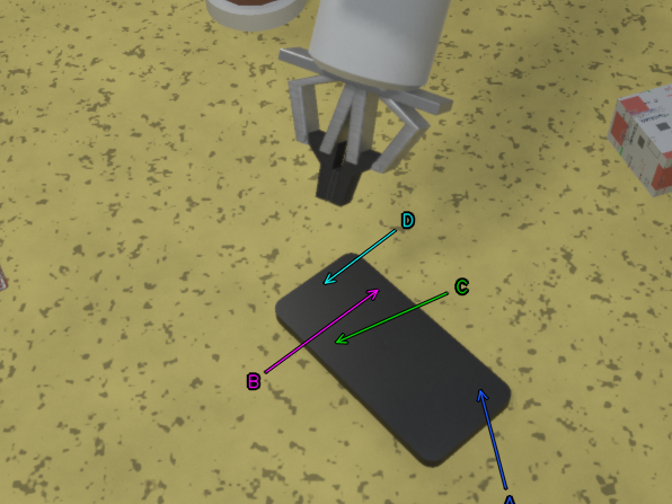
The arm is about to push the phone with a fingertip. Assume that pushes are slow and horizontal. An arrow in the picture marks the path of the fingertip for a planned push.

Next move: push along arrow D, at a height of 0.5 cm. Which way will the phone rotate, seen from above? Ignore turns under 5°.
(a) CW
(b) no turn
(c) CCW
c
